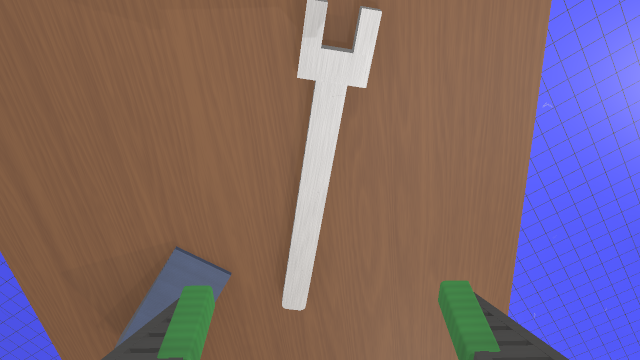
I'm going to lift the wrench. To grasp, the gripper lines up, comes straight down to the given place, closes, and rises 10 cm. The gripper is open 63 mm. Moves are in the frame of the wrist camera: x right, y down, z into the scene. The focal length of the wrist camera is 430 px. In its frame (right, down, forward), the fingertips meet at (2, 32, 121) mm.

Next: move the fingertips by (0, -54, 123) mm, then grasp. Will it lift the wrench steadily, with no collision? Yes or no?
No

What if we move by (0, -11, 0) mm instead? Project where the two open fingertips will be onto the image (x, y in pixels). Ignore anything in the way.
(214, 256) and (438, 251)

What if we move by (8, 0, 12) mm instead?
(250, 285) and (455, 281)
